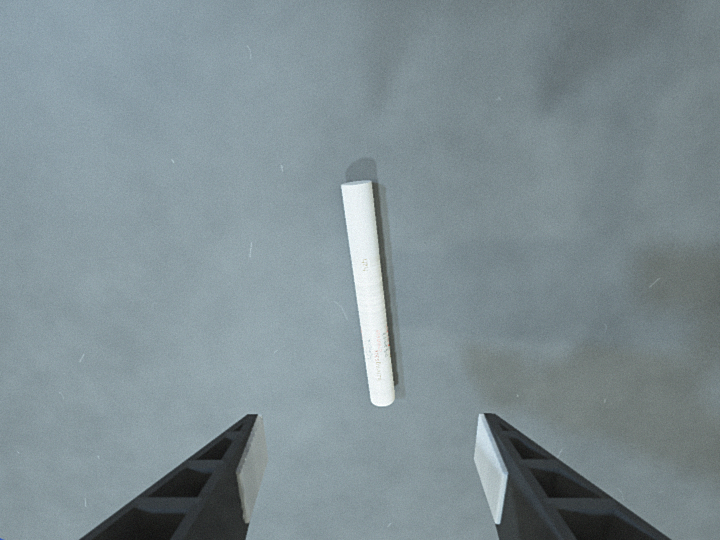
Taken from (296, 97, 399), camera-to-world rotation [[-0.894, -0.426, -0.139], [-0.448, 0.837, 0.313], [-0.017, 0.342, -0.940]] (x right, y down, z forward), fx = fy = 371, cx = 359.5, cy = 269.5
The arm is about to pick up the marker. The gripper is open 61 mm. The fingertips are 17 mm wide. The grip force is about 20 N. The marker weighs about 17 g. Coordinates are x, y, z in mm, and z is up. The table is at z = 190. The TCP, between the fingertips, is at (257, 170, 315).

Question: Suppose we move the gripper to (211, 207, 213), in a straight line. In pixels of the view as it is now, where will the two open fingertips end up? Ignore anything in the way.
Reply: (358, 378) and (461, 377)

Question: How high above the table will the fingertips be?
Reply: 23 mm

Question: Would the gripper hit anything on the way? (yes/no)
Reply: no

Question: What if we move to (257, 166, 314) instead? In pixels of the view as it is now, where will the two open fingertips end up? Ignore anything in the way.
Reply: (271, 426) and (482, 425)

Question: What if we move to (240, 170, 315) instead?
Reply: (318, 457) and (524, 457)
